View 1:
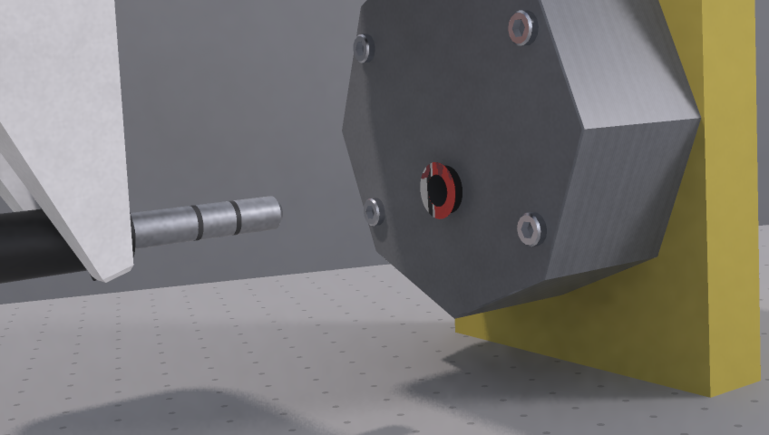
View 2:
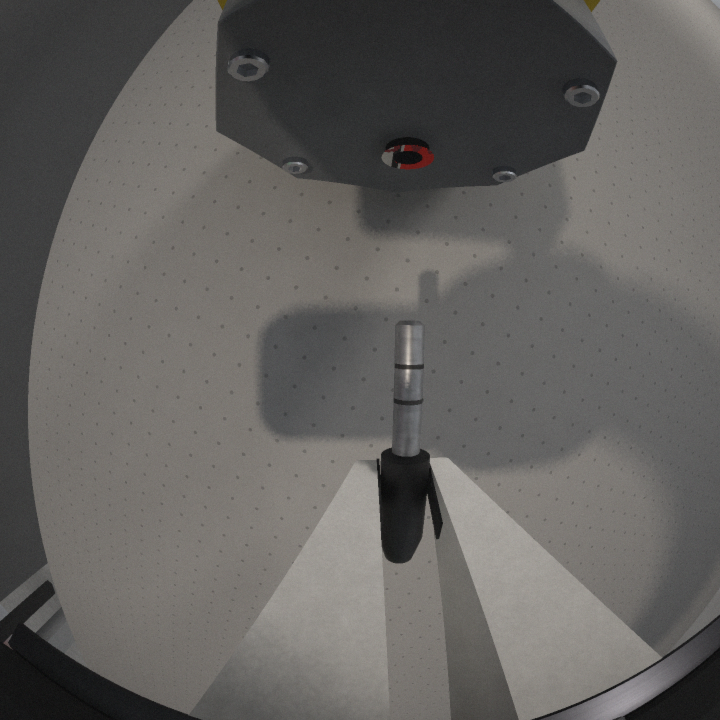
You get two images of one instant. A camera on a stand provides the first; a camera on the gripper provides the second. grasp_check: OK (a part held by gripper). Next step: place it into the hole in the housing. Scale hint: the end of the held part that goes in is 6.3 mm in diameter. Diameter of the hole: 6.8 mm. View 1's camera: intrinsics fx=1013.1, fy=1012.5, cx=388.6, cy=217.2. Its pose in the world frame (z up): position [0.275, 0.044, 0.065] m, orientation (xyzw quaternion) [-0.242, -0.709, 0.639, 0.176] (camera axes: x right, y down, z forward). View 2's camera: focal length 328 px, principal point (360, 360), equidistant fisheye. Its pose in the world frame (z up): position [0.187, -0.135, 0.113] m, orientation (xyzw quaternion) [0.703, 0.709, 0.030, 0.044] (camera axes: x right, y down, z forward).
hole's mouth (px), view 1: (437, 190)
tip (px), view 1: (277, 212)
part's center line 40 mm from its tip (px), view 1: (65, 239)
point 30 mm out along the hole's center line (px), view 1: (314, 206)
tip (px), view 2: (410, 320)
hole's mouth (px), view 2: (407, 157)
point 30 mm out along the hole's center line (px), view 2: (410, 283)
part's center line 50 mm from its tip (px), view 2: (400, 526)
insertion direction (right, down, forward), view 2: [0.01, -0.99, -0.10]
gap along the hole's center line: 38.0 mm
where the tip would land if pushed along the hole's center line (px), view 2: (407, 157)
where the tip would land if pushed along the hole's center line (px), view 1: (437, 191)
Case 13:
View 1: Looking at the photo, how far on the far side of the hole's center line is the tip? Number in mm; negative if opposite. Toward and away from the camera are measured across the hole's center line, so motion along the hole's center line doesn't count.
0.1
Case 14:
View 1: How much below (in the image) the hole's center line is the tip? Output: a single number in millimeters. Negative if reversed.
0.1
